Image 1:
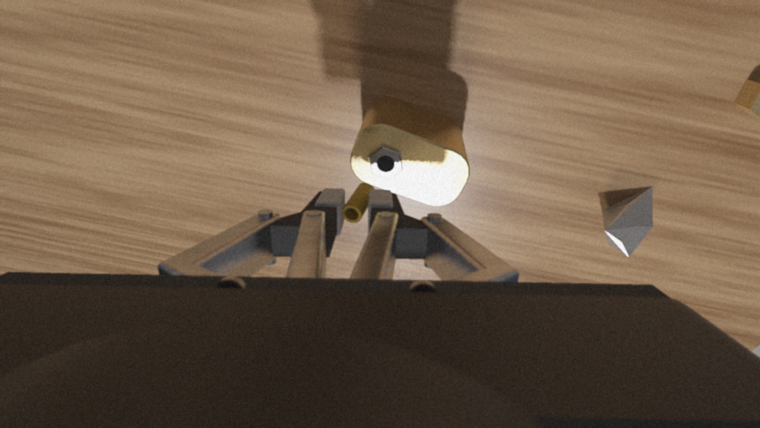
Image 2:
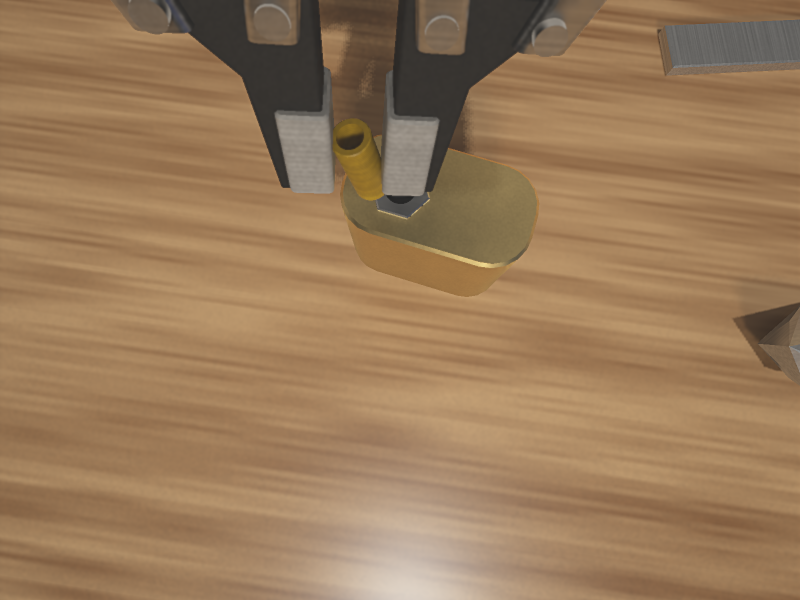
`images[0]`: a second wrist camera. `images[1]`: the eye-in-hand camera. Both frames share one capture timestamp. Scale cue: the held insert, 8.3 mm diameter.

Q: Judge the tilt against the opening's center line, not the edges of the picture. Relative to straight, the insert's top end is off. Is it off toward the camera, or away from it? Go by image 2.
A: away
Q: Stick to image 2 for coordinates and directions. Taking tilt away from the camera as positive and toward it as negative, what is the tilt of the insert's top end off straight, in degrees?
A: +2°
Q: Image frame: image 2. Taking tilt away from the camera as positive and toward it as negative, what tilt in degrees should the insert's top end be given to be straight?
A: -2°
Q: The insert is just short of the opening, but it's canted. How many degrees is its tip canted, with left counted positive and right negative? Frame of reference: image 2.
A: -9°
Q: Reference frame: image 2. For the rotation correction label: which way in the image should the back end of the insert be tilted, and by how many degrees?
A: Right, 9°
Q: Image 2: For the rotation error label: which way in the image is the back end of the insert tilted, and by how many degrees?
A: Left, 9°
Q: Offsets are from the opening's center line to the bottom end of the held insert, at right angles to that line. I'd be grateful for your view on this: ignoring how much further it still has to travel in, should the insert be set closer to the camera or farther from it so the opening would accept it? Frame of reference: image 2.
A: farther
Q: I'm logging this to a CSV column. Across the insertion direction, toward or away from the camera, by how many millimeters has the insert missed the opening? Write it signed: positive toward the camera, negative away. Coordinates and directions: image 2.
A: 5
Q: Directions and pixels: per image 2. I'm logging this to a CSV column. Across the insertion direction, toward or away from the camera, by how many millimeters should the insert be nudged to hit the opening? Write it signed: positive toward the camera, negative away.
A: -5
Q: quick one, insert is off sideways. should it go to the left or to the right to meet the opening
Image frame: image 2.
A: to the right
